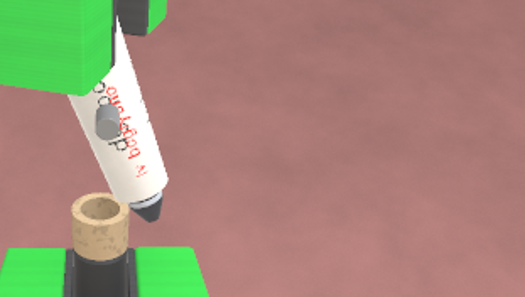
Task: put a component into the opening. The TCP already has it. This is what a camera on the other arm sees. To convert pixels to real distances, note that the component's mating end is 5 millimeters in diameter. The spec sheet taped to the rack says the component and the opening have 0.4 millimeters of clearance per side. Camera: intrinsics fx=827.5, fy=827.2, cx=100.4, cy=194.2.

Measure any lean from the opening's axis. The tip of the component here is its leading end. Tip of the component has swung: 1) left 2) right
2

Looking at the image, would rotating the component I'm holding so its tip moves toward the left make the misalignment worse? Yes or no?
No

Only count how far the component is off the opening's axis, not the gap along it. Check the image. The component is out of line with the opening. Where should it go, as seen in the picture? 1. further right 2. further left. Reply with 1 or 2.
2

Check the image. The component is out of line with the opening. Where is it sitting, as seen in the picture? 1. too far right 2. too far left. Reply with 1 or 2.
1

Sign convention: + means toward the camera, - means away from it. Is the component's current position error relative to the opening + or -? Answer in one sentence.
The error is +.

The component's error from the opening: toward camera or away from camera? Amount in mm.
Toward camera, 2.8 mm.

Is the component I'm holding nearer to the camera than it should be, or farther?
It's nearer than it should be.

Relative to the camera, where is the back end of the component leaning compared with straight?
Away from the camera

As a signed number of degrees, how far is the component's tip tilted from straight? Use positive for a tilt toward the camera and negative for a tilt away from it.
+5°

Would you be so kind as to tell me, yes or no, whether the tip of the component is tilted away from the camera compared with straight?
No
